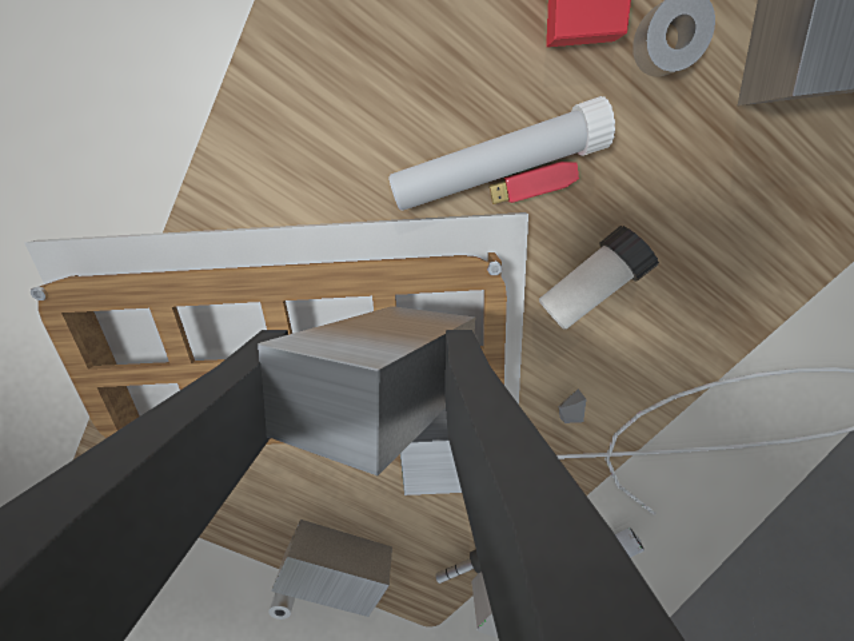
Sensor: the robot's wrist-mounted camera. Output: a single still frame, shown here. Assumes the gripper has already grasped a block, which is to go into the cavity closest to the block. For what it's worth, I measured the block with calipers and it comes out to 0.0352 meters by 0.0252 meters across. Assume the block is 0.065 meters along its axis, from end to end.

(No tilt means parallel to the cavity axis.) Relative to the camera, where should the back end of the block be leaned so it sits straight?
Away from the camera

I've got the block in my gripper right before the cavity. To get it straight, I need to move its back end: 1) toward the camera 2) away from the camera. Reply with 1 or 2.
2

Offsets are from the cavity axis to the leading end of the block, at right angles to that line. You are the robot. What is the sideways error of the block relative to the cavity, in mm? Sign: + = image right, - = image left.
-5.0 mm

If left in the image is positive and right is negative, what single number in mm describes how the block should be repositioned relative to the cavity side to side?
-5.0 mm

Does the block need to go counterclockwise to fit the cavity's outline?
Yes

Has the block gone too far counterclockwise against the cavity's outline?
No

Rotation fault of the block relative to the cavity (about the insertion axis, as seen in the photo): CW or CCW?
CW

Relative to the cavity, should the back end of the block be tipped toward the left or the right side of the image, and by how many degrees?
Toward the right side, 25 degrees
